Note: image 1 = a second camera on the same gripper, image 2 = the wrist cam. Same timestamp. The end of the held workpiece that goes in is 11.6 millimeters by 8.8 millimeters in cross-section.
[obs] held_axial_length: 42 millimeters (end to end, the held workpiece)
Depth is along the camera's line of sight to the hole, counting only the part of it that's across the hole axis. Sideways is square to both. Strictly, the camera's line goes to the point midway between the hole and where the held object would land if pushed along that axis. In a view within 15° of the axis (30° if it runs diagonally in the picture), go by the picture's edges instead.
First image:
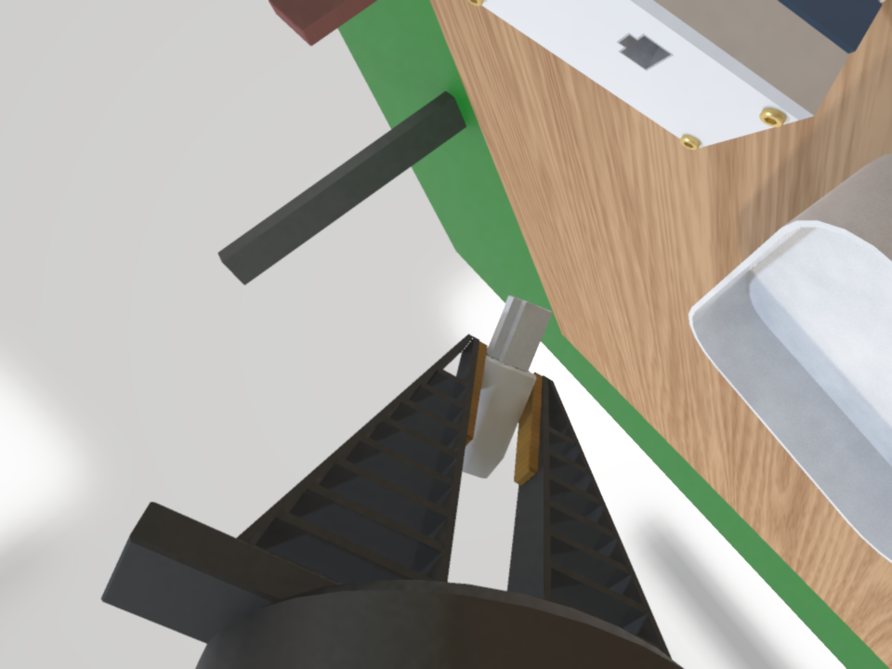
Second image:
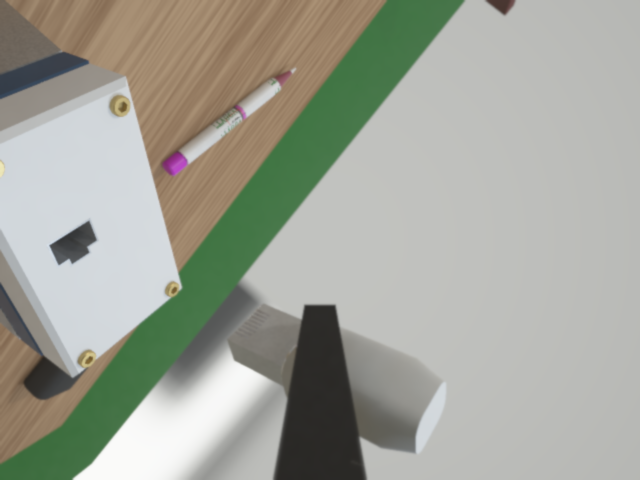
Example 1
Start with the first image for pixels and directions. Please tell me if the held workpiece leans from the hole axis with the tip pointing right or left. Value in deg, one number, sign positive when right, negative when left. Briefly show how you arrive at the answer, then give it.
Tip at (532, 304)
30 mm back along its center line: (484, 421)
If it were straight, that would be at (469, 415)
The difference has a component of 16.4 px right
At about 4.25 px/mm, that's 16.4 / 4.25 = 3.9 mm
Its rear end leans asin(3.9 / 30) = 7° that way, so its tip points left
=> -7

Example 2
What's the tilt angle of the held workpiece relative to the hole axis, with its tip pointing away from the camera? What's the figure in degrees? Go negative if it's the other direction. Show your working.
Tip at (532, 304)
30 mm back along its center line: (484, 421)
If it were straight, that would be at (469, 415)
The difference has a component of 0.7 px away from the camera
At about 0.56 px/mm, that's 0.7 / 0.56 = 1.2 mm
Its rear end leans asin(1.2 / 30) = 2° that way, so its tip points towards the camera
=> -2

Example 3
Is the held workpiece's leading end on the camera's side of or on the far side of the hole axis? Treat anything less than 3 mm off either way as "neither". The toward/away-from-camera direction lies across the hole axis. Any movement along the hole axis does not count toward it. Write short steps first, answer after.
The first image: tip at (532, 304), hole at (645, 53)
The second image: tip at (248, 331), hole at (74, 242)
Let g be the gap along the axis, d the offset away from the first image's camera, and s the offset to the right in the first image
s ≈ 5.9 mm
In the first image it looks 57.0 mm out along the axis: 0.9 g + 0.43 d - 0.01 s = 57.0
In the second image it looks -2.8 mm across the axis (down is positive): -0.98 d - 0.2 s = -2.8
Solving: g = 62.6 mm, d = 1.7 mm
=> neither
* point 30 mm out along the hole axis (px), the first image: (579, 168)
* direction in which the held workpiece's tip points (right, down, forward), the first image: [0.37, -0.93, -0.07]
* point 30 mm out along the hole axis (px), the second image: (149, 288)
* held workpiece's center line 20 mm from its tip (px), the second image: (326, 368)
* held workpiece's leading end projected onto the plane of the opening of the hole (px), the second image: (66, 225)
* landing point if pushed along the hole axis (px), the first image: (666, 67)
